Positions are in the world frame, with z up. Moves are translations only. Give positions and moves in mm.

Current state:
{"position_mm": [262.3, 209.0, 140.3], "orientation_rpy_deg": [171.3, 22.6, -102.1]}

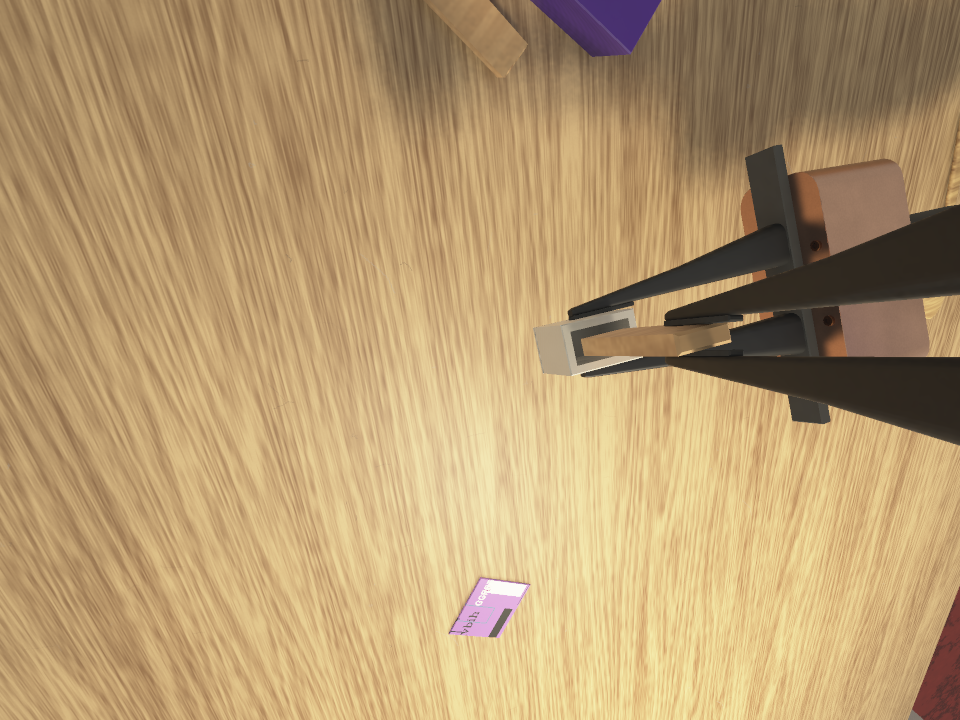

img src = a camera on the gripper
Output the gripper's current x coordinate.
262.3 mm
